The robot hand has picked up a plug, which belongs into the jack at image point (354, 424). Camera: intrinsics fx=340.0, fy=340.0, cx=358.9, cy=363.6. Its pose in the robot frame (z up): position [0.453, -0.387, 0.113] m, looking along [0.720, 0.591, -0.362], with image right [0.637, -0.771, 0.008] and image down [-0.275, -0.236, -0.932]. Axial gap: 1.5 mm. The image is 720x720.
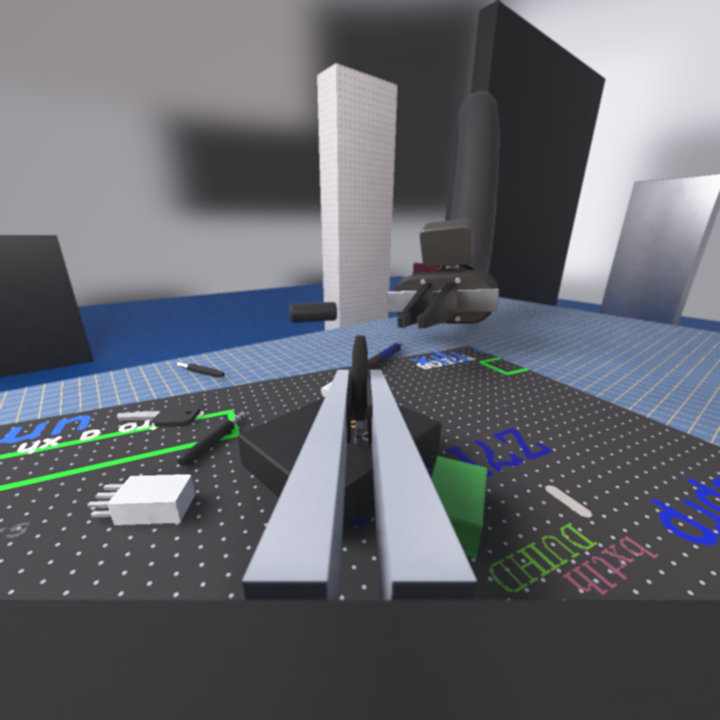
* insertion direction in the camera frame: [-0.01, 0.93, 0.36]

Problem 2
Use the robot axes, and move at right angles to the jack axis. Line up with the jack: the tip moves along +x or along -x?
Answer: +x
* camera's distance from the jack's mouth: 18.1 cm
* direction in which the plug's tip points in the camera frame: [-0.02, 0.93, 0.37]
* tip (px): (358,443)

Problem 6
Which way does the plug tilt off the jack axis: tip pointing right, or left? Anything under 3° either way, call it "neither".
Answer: neither
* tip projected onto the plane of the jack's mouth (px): (358,446)
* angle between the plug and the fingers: 90°

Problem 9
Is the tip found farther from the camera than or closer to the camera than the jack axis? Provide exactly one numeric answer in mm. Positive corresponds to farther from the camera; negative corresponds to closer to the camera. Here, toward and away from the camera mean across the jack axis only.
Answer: -19.8

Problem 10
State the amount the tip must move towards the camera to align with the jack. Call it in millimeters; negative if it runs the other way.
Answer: -19.8
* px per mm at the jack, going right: 1.9

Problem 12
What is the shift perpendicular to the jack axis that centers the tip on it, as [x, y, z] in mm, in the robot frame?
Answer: [14.0, 14.1, 0.0]
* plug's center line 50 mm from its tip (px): (360,342)

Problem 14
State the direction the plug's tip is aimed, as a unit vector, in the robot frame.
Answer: [0.00, 0.01, -1.00]
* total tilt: 1°
